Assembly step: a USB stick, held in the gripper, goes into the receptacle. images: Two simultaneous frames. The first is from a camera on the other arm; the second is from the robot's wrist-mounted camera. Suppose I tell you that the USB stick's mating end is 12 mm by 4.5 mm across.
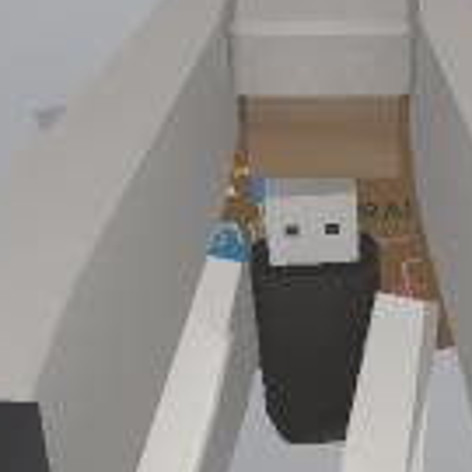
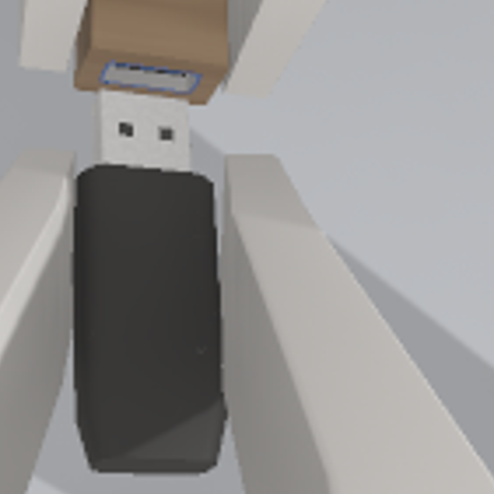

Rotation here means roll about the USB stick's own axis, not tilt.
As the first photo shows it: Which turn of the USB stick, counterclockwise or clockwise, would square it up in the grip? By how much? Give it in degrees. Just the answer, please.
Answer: clockwise, 18 deg
